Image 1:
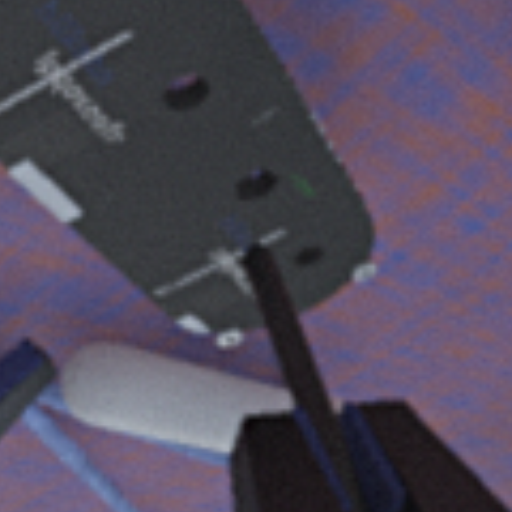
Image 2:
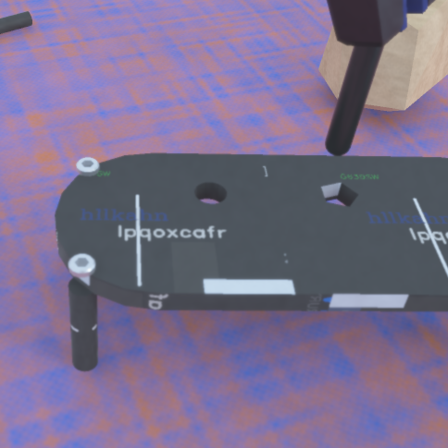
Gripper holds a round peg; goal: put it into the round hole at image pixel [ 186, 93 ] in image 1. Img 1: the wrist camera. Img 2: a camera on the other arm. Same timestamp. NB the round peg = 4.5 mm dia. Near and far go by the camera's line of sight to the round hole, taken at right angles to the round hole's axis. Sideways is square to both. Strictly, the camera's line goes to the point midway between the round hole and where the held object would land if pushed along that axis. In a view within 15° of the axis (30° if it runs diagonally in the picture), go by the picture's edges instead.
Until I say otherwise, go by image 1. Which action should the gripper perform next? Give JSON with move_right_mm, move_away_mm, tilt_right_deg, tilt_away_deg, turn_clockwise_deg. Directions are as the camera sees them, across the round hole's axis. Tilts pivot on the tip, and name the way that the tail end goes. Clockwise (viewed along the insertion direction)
{"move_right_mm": -1.4, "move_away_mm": -20.8, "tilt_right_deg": -2, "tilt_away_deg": -3, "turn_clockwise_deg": 0}
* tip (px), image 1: (252, 247)
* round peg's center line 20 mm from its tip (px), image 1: (301, 374)
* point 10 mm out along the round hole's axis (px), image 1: (207, 151)
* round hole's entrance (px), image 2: (210, 192)
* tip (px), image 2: (334, 153)
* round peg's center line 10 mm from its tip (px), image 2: (350, 105)
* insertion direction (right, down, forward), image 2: [-0.03, 0.74, 0.67]
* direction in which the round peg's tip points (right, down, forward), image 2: [-0.09, 0.76, 0.64]
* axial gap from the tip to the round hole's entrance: 12 mm
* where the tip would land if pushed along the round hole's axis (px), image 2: (321, 203)
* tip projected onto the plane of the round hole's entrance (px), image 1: (229, 181)
